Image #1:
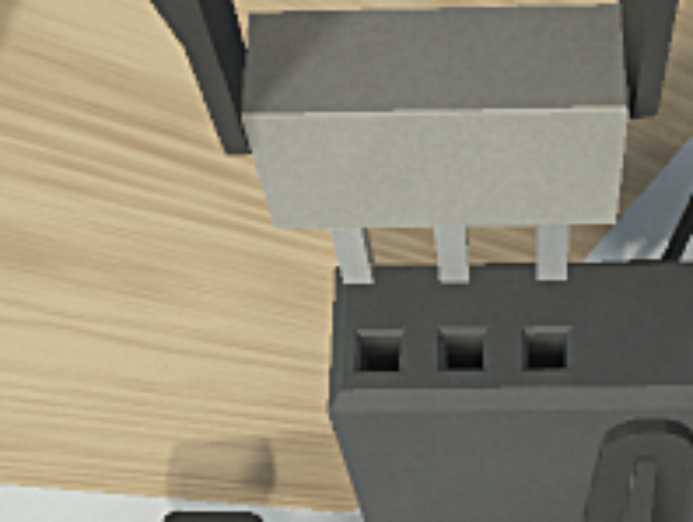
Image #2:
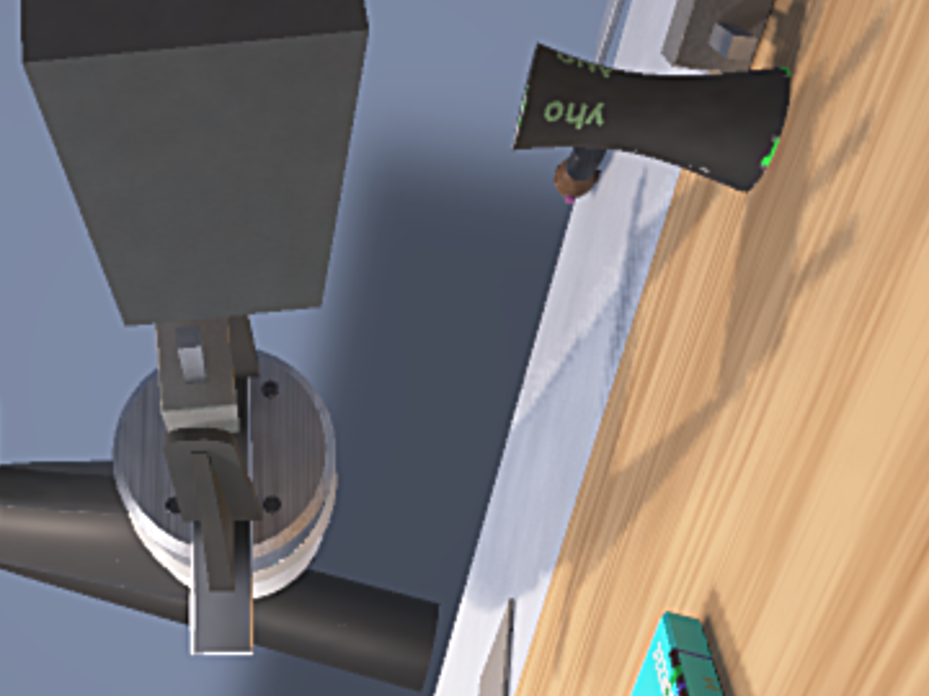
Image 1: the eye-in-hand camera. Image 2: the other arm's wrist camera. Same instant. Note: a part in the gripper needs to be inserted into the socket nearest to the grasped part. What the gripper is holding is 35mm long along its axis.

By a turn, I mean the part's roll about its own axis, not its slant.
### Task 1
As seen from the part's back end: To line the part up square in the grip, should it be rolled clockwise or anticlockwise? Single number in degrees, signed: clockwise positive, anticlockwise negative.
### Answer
-5.3
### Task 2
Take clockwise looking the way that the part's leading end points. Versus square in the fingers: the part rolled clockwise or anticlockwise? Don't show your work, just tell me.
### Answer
Clockwise
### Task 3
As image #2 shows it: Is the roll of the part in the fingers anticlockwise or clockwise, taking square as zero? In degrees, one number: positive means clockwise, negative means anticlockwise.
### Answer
-5.3
